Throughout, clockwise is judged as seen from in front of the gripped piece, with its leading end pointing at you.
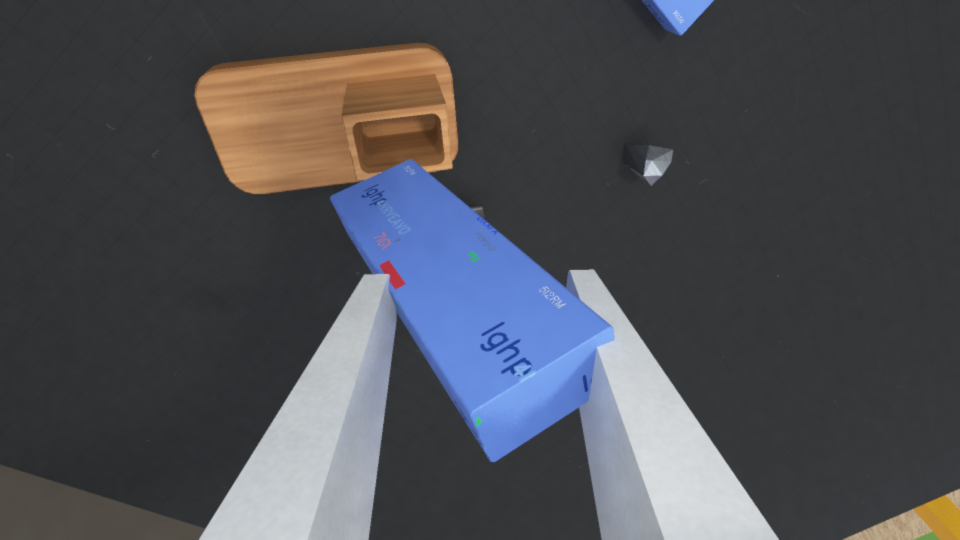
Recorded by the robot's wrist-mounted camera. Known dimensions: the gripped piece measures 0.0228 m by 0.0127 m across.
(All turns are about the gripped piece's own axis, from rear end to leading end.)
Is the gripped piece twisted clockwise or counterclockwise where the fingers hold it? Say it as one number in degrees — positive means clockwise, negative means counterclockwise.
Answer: 14
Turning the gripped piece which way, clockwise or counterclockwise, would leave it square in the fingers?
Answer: Counterclockwise
